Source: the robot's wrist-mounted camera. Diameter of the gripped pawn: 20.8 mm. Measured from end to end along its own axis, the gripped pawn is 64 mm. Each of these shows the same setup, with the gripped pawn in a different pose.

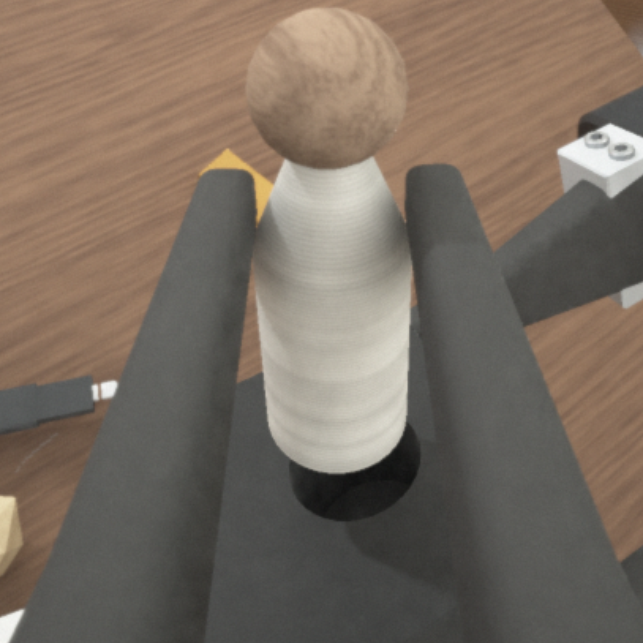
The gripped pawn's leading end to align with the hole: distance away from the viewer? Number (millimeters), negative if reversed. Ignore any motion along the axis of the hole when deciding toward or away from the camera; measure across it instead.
2.8
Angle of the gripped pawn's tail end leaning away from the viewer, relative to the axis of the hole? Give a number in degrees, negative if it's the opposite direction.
-7
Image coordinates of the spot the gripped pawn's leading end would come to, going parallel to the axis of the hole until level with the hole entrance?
(355, 473)
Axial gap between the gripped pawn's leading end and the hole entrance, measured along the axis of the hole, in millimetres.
13.3 mm

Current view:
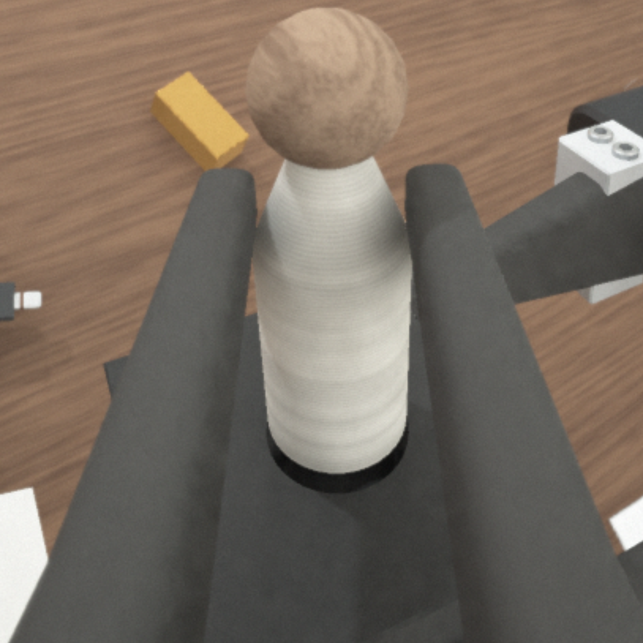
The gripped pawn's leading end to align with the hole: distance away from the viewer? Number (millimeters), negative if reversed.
0.0
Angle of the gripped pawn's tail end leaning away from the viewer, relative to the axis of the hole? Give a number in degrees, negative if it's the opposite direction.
0
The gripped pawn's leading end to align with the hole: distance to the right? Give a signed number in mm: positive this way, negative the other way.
0.0
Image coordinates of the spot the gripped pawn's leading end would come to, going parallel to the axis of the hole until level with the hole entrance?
(337, 427)
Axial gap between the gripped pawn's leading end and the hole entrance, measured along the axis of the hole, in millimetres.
3.3 mm

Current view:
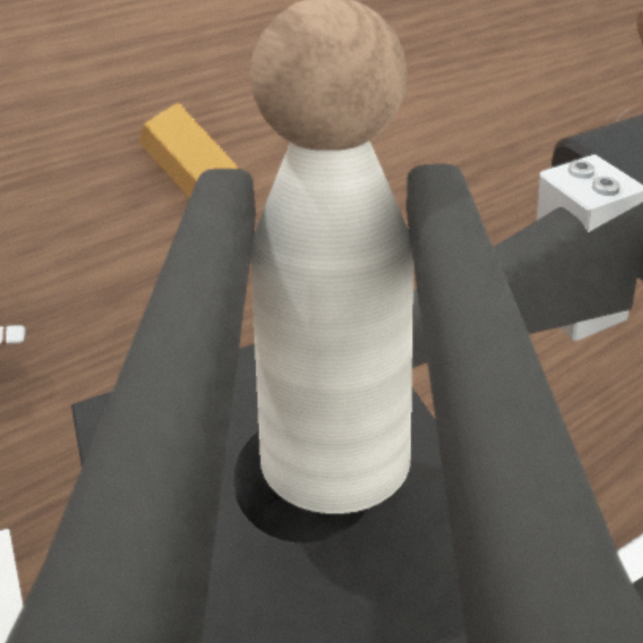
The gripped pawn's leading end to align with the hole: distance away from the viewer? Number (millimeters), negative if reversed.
4.3
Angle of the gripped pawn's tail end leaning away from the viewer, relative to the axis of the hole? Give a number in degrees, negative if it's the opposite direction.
11
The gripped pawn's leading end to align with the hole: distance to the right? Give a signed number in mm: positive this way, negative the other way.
-4.4
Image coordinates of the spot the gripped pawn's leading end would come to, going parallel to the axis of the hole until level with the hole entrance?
(336, 497)
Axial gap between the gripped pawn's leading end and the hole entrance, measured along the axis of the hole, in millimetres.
8.5 mm
